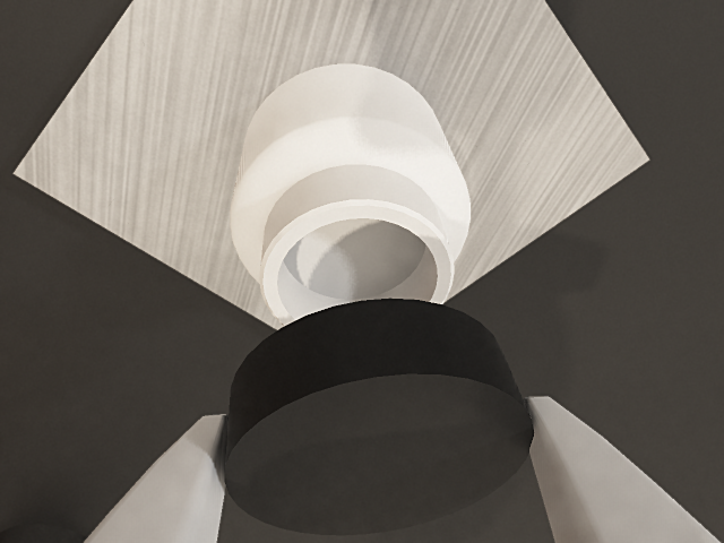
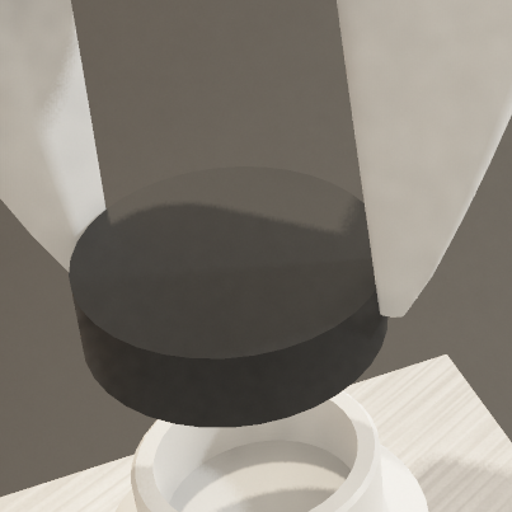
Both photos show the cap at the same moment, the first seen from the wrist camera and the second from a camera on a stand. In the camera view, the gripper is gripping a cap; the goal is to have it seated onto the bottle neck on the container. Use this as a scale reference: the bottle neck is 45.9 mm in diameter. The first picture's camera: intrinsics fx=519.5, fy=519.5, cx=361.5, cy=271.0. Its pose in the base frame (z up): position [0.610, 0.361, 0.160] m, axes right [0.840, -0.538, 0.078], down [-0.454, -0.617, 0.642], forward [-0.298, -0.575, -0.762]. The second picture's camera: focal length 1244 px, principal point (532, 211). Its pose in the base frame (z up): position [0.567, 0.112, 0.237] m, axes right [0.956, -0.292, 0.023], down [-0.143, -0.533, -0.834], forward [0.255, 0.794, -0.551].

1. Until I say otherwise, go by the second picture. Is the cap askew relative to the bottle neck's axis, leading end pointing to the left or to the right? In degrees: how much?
2 degrees left

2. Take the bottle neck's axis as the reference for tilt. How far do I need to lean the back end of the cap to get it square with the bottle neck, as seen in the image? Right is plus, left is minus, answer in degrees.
-2°

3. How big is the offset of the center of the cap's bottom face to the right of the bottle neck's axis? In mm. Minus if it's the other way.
0.0

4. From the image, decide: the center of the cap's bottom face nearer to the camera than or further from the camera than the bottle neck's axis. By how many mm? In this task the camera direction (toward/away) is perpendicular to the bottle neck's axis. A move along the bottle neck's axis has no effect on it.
0.1 mm nearer

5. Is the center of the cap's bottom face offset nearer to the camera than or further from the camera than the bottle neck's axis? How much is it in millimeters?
0.1 mm nearer

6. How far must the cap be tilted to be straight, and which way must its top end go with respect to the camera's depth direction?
3 degrees, top end away from the camera

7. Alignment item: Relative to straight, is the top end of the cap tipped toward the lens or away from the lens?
The top end is tipped 3° toward the lens.
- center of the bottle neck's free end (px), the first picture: (358, 284)
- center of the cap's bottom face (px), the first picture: (370, 394)
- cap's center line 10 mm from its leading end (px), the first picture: (378, 442)
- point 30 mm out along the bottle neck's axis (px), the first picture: (369, 388)
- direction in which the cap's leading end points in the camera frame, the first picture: [-0.13, -0.66, 0.74]
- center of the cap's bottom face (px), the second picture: (238, 321)
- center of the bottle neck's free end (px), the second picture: (256, 451)
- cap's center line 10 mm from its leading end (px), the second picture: (234, 276)
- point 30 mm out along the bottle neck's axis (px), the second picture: (239, 326)
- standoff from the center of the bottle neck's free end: 31.3 mm
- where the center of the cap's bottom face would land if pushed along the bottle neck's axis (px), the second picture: (256, 452)
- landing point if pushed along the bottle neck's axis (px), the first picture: (358, 285)
